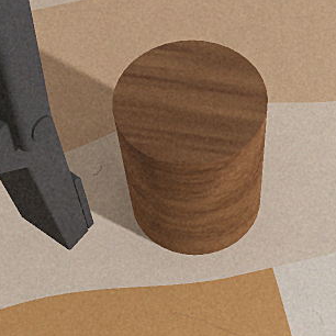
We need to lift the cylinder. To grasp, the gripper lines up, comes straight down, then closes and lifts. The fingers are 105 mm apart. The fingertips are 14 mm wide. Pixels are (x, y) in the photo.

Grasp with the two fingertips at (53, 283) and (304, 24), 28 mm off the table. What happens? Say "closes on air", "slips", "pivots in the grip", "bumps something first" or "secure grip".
secure grip
